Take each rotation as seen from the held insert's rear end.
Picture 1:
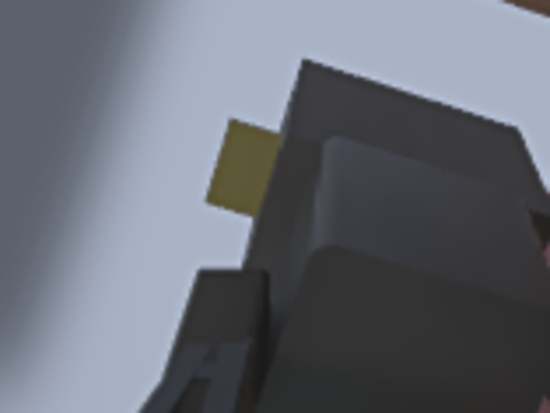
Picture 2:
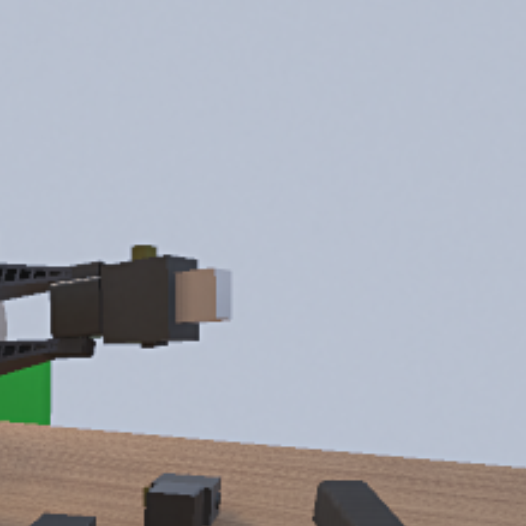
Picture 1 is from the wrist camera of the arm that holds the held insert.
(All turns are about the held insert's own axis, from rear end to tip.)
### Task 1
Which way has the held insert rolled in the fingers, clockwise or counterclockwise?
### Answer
clockwise
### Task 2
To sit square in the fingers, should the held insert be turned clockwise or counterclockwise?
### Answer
counterclockwise
